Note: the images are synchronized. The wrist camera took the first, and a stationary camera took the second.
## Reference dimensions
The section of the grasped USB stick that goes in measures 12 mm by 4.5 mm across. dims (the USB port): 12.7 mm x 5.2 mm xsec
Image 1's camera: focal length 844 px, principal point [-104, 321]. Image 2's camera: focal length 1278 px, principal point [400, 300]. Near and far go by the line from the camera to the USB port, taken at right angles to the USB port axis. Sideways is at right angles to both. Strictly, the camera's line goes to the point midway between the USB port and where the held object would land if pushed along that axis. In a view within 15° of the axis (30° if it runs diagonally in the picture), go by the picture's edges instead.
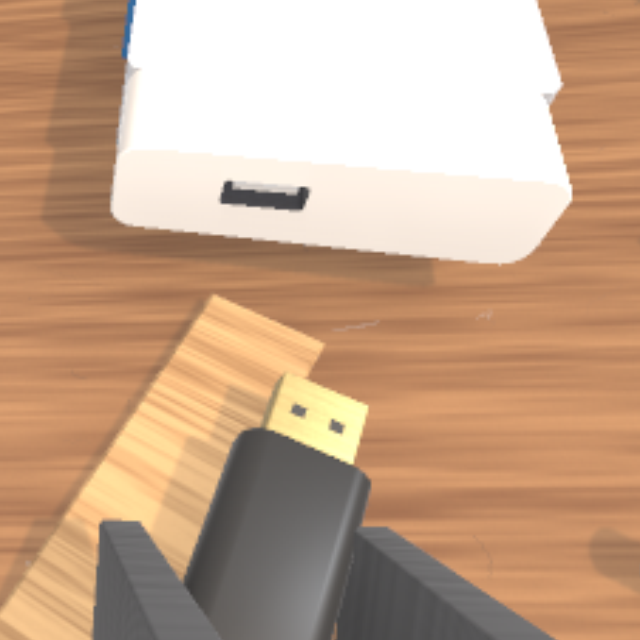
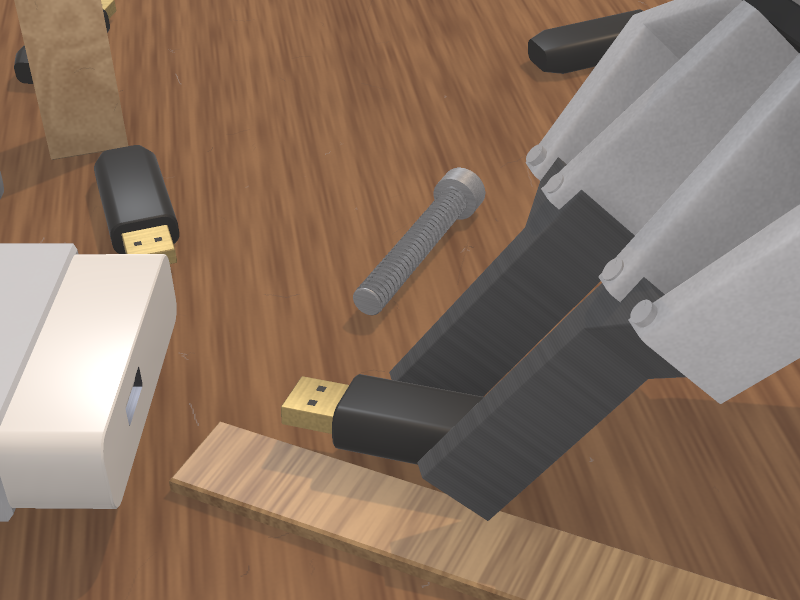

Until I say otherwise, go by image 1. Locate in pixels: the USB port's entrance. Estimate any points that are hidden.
[263, 195]
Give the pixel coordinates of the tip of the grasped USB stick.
[320, 394]
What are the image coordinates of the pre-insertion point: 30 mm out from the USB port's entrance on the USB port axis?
[263, 349]
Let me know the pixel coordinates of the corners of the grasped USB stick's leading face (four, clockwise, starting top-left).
[285, 369], [370, 405], [355, 419], [274, 384]
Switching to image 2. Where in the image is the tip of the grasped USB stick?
[291, 399]
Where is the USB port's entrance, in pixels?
[134, 395]
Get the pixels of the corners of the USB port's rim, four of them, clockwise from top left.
[138, 365], [142, 384], [129, 427], [125, 407]
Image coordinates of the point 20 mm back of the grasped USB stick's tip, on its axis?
[382, 417]
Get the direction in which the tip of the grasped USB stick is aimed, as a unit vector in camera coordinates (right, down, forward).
[-0.95, -0.16, 0.25]
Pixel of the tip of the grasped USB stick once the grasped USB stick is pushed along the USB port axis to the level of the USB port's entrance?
[151, 399]
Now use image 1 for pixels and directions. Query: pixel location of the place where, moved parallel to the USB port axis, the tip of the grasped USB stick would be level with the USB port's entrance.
[314, 244]
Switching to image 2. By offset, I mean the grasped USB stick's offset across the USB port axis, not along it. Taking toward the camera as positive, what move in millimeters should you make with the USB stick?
14 mm
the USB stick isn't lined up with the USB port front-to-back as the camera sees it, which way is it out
back, away from the camera
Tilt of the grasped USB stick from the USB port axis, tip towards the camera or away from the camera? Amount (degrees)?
11° away
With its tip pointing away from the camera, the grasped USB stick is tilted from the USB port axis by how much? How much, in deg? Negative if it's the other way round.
11
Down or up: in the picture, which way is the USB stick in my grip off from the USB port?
down
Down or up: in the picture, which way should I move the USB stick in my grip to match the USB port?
up
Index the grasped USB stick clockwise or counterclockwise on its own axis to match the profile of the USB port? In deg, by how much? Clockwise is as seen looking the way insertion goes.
7° counterclockwise
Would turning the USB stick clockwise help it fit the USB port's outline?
No.
